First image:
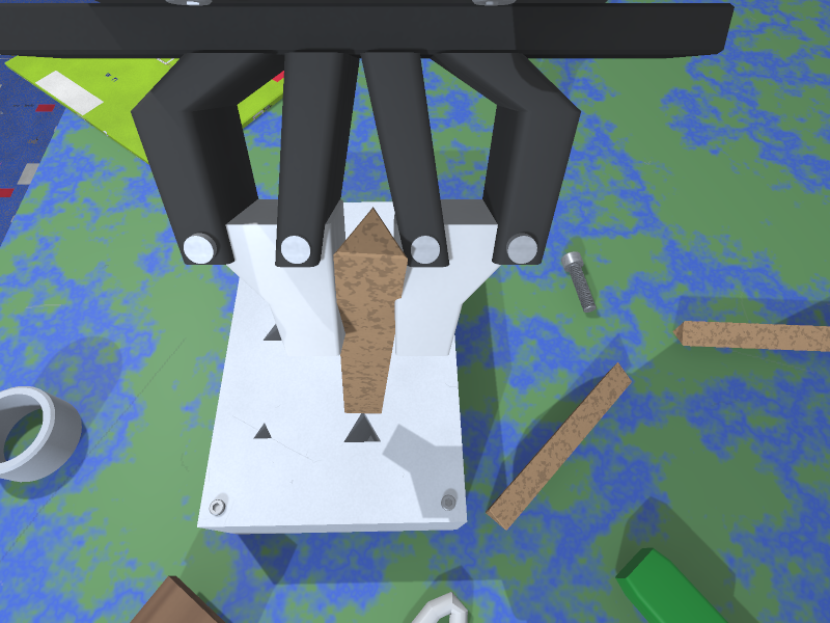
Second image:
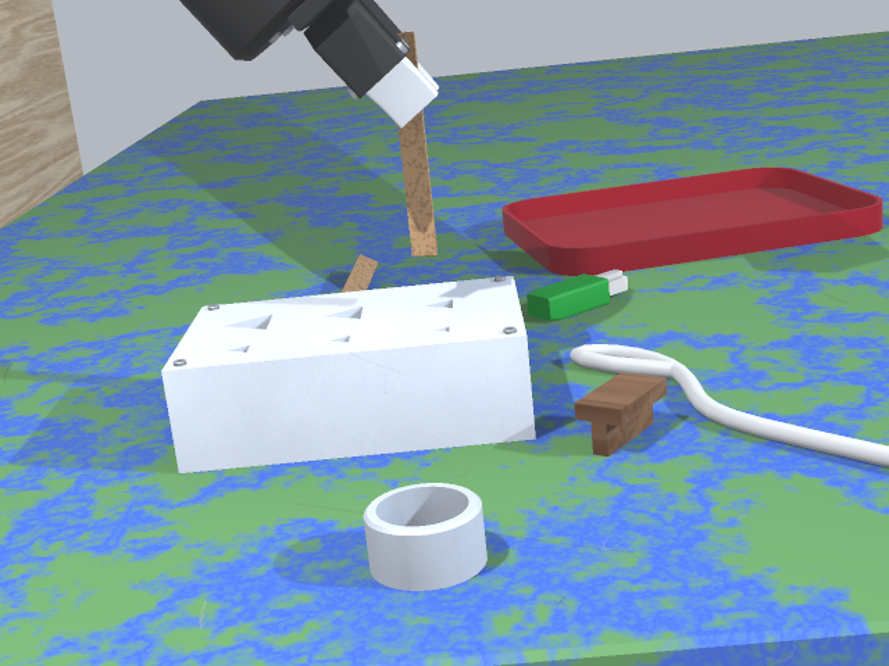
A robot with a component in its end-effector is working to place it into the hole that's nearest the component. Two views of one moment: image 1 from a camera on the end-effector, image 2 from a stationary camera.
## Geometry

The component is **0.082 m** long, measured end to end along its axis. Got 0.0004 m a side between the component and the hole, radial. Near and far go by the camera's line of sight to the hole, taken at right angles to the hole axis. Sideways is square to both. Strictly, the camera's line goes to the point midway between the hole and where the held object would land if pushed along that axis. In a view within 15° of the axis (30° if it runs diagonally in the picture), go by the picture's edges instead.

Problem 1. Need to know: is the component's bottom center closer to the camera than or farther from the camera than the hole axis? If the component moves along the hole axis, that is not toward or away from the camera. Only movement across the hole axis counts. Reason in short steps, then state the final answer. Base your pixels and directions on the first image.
The first image: bottom at (363, 403), hole at (362, 431)
The second image: bottom at (428, 255), hole at (443, 304)
Let g be the gap along the axis, d the offset away from the first image's camera, and s the offset to the right in the first image
s ≈ 2.9 mm
In the first image it looks 7.5 mm out along the axis: 0.26 g + 0.97 d - 0.03 s = 7.5
In the second image it looks 19.1 mm out along the axis: 0.96 g - 0.08 d + 0.25 s = 19.1
Solving: g = 19.4 mm, d = 2.6 mm
Answer: farther
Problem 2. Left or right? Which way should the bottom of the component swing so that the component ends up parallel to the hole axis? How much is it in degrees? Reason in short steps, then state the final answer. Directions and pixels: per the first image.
Bottom at (363, 403)
50 mm back along its center line: (367, 331)
If it were straight, that would be at (342, 331)
The difference has a component of 23.4 px right
At about 4.83 px/mm, that's 23.4 / 4.83 = 4.8 mm
Its back end leans asin(4.8 / 50) = 6° that way, so its bottom points left
Answer: right, 6 degrees
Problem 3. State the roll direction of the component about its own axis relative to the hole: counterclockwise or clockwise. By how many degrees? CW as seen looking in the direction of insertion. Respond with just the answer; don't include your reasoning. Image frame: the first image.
clockwise, 1 degree
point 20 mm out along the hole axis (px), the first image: (356, 414)
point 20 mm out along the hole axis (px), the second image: (438, 253)
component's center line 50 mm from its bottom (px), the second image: (414, 121)
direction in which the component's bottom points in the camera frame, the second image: [0.10, 0.98, 0.19]
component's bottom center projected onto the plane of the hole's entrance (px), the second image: (434, 304)
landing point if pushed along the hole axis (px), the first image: (368, 420)
